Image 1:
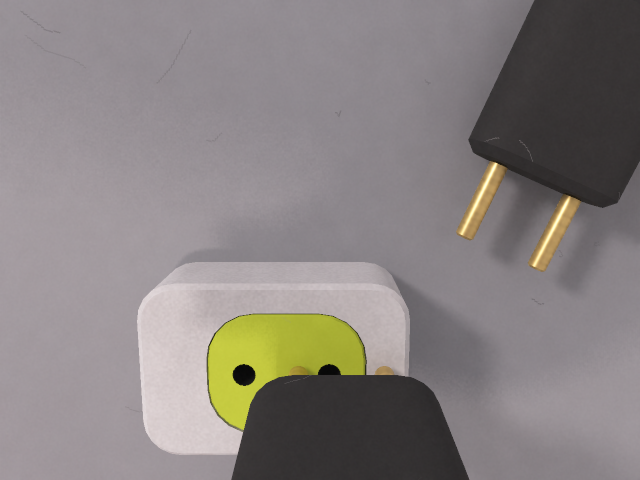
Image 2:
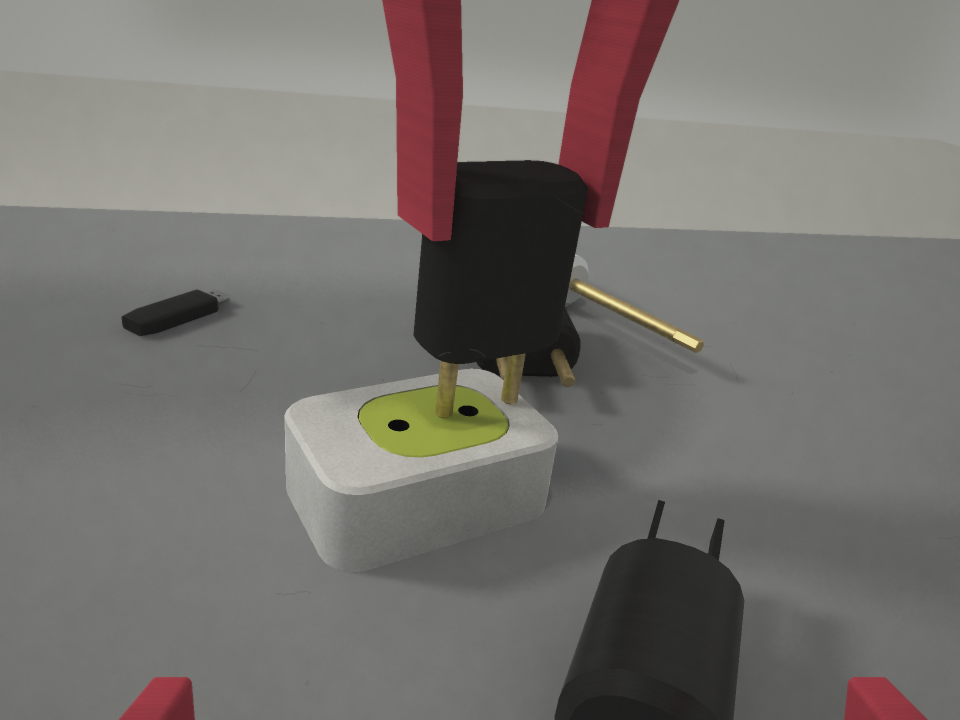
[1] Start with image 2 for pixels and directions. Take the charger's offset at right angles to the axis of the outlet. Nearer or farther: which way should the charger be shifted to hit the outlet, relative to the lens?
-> Nearer
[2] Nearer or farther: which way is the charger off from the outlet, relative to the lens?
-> Farther
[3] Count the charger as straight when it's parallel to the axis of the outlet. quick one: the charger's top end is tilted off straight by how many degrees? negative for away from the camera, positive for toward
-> +2°
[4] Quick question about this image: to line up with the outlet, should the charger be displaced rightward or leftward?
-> It should be displaced leftward.
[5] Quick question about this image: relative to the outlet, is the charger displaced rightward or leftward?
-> It's displaced rightward.
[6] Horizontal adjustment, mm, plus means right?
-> -10.2 mm
